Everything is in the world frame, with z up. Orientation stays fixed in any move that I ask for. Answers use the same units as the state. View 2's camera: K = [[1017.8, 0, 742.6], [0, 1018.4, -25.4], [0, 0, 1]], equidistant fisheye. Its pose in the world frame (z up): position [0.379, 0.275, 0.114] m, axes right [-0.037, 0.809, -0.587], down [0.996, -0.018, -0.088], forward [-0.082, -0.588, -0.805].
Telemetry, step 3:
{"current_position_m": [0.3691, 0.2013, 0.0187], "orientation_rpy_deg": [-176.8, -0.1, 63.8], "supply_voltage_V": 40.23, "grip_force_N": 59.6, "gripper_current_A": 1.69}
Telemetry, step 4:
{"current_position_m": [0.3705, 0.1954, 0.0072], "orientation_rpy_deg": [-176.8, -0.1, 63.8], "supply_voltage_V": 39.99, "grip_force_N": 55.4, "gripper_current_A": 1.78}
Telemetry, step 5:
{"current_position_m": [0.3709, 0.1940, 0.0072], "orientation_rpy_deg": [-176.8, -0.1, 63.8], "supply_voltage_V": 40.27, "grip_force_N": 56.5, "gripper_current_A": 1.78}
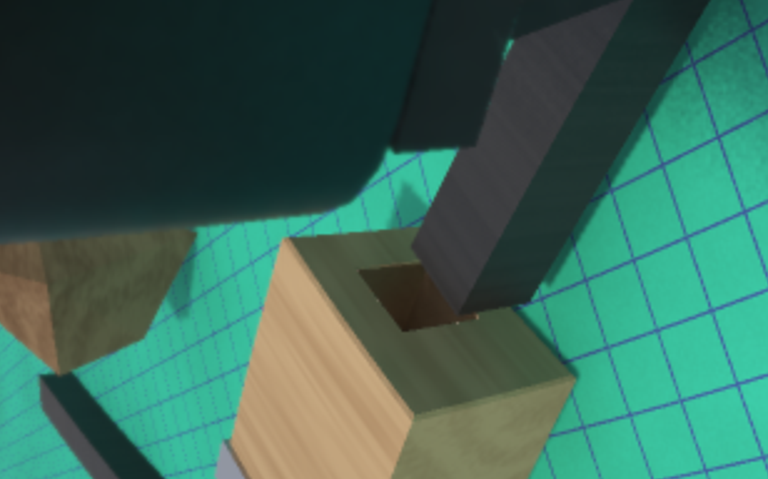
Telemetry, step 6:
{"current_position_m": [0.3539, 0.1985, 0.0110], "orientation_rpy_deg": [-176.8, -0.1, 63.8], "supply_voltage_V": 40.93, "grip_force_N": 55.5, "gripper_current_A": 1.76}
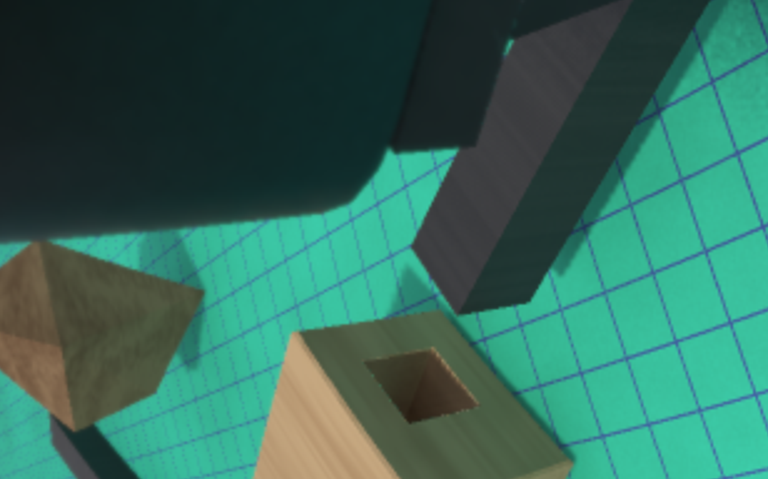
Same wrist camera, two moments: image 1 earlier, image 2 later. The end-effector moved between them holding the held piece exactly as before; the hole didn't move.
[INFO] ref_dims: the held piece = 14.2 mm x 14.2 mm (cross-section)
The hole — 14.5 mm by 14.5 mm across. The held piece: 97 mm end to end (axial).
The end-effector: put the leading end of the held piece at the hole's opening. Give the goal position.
[0.3754, 0.1846, 0.0103]
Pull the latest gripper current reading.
1.76 A
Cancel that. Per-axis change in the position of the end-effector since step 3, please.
[-0.0152, -0.0028, -0.0077]
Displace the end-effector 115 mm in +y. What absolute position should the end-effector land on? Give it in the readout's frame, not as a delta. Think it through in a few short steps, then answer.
Now at [0.3539, 0.1985, 0.0110]
Move by [0.0000, 0.1150, 0.0000]
x: 0.3539 + 0.0000 = 0.3539
y: 0.1985 + 0.1150 = 0.3135
z: 0.0110 + 0.0000 = 0.0110
Final answer: [0.3539, 0.3135, 0.0110]
